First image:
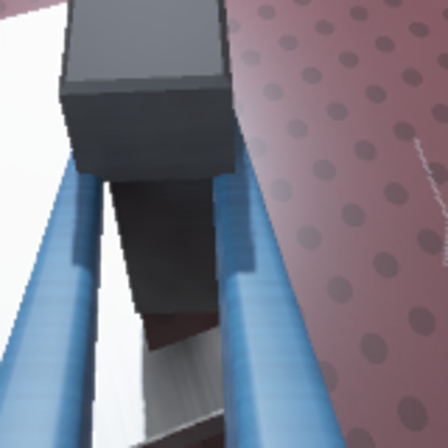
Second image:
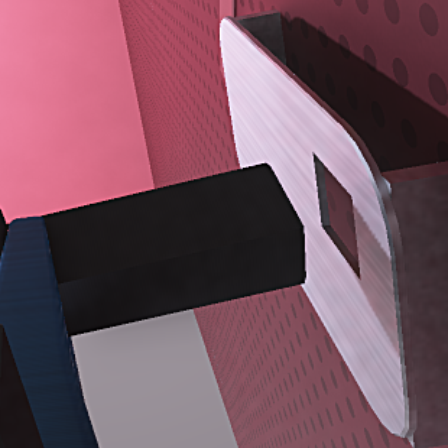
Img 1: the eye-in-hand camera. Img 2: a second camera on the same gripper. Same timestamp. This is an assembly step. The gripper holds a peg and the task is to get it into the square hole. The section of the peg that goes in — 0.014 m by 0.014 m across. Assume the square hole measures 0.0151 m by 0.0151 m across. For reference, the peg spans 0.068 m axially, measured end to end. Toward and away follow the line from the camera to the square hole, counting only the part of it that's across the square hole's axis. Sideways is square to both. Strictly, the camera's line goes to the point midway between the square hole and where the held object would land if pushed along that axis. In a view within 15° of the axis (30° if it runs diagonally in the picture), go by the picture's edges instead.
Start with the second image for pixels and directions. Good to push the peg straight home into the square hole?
Not yet. Tilt the peg's tail end 3° toward the top of the picture, pivoting on its tip. Twist it 18° counterclockwise, as seen from its tail end. Then slide it straight in.
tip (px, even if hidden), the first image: (176, 268)
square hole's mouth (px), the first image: (178, 290)
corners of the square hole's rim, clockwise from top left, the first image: (125, 262), (203, 235), (233, 320), (149, 352)
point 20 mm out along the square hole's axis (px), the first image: (175, 231)
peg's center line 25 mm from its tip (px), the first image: (167, 194)
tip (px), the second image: (288, 220)
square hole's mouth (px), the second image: (335, 212)
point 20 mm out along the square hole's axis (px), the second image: (215, 233)
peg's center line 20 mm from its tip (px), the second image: (171, 247)
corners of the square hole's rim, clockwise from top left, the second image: (312, 151), (351, 196), (360, 281), (321, 226)
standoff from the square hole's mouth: 7.8 mm
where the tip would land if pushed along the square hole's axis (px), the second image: (335, 212)
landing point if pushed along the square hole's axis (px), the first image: (177, 290)
